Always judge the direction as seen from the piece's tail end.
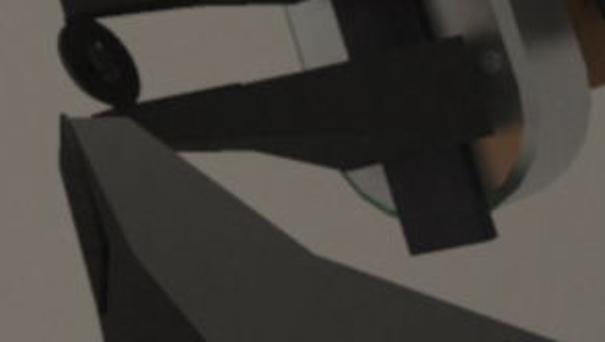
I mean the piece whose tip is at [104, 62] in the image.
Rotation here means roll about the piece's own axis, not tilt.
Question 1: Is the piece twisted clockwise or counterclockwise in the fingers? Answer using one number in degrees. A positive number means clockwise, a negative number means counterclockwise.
21

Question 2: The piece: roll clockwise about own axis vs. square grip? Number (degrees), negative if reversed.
21
